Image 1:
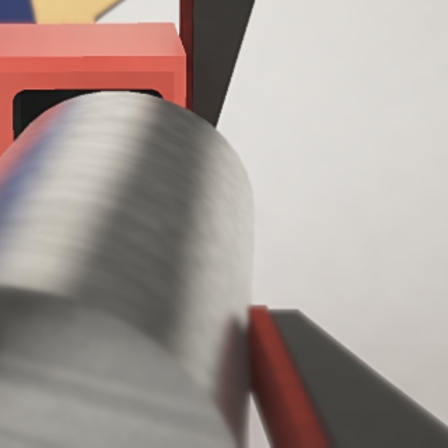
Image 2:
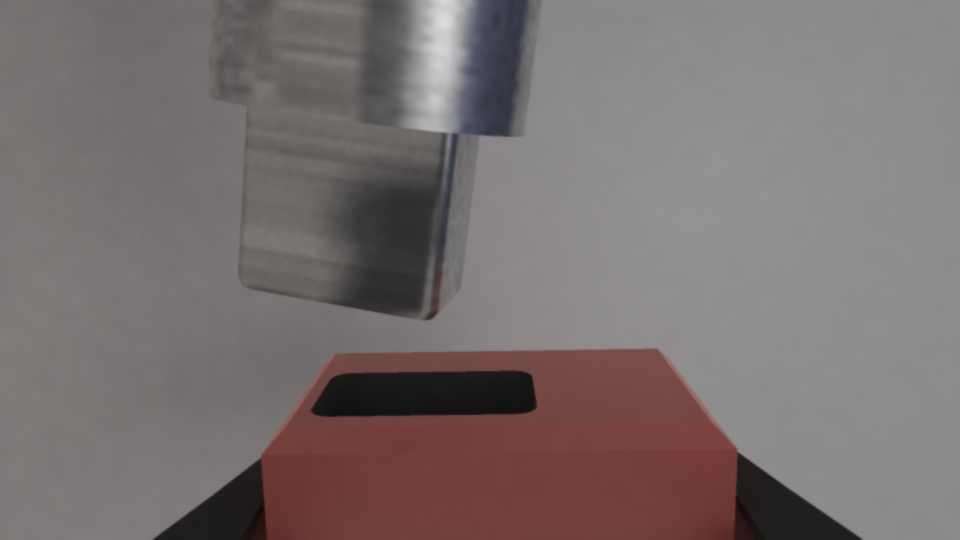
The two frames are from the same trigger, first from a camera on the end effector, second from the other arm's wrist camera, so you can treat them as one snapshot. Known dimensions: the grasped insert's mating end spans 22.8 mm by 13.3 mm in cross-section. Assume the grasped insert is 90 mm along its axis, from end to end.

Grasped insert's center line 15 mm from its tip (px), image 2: (364, 158)
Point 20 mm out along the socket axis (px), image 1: (87, 173)
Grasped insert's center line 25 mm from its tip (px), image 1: (121, 210)
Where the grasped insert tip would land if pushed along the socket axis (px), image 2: (357, 391)

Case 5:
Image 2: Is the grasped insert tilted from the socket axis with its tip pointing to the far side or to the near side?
Far side
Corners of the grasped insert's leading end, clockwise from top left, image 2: (237, 286), (288, 264), (457, 294), (429, 322)
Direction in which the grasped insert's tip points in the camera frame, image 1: [0.22, -0.18, 0.96]
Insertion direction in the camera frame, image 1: [0.07, -0.23, 0.97]
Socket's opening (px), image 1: (88, 134)

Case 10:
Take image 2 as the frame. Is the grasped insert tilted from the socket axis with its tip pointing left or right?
Left

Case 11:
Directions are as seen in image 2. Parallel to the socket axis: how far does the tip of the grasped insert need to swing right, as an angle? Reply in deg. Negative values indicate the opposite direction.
8
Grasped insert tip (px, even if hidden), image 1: (141, 160)
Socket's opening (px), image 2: (427, 391)
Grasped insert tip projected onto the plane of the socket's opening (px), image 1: (138, 137)

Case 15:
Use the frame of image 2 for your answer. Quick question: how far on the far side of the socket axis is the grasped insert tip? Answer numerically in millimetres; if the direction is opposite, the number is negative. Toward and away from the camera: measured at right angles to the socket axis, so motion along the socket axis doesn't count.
2

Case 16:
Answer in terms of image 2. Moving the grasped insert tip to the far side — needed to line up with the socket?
No

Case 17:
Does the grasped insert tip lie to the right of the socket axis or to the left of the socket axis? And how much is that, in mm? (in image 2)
8 mm left

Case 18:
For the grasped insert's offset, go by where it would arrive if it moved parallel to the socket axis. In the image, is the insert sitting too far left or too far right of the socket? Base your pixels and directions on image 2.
Left

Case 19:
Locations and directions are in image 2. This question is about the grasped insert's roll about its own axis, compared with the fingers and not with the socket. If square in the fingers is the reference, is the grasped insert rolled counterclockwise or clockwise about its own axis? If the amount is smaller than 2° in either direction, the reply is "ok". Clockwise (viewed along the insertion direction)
Clockwise
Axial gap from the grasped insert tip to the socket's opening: 12 mm

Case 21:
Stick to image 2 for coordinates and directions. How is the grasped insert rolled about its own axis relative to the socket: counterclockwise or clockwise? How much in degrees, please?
11° clockwise

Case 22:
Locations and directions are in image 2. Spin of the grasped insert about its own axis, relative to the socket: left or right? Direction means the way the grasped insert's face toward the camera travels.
Left
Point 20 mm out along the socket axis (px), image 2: (421, 219)
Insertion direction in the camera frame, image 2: [0.02, 0.98, 0.18]
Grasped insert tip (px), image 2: (352, 290)
